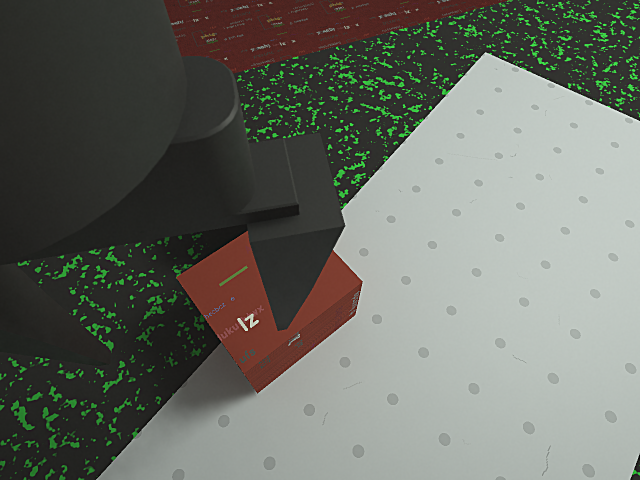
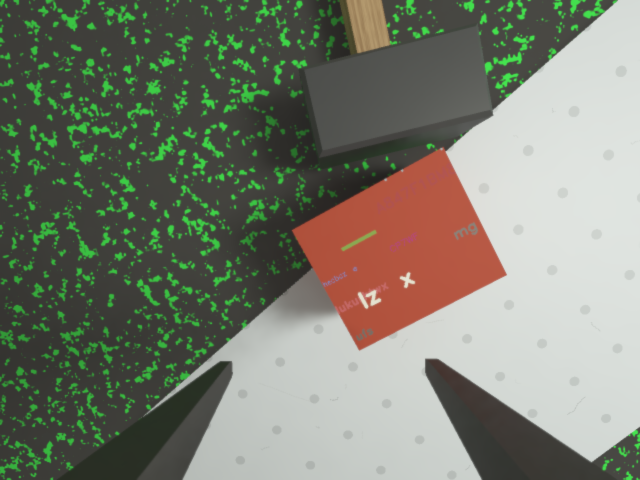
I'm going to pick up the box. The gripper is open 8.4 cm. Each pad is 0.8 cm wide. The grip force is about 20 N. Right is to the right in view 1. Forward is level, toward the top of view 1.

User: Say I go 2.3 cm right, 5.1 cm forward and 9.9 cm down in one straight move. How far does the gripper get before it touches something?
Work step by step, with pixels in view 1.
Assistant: Path of the gripper's tip: (195, 340) to (266, 313)
Height above the table: 10.0 cm to 0.1 cm
After 4.3 cm, a finger hits the box at (301, 308).
Answer: About 4.3 cm
